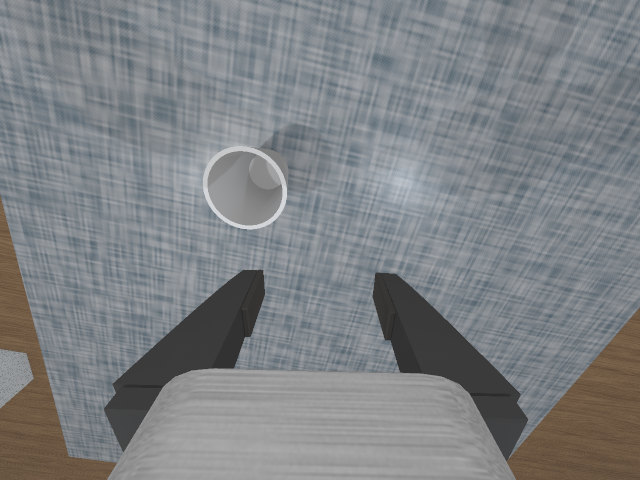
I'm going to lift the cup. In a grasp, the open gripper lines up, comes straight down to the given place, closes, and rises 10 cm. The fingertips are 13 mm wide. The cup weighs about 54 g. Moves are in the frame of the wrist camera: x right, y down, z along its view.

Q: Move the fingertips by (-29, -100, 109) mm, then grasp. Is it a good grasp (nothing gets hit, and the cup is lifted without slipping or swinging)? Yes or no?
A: No

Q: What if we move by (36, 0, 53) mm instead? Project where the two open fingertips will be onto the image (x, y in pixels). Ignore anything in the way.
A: (337, 268) and (412, 270)

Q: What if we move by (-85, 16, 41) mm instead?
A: (135, 297) and (216, 299)
